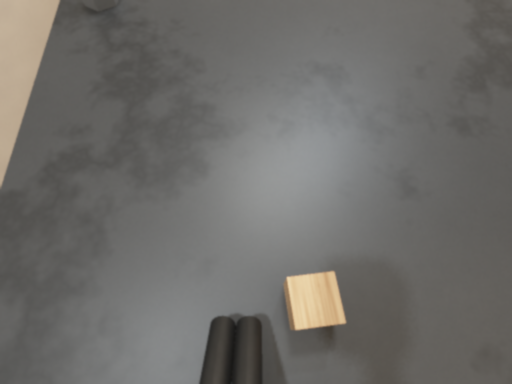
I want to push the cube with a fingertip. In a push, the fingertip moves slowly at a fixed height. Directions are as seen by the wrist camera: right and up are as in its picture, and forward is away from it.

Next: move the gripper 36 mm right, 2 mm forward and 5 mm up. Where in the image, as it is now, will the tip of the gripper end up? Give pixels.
(318, 310)

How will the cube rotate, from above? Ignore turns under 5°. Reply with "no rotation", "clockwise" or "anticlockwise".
anticlockwise
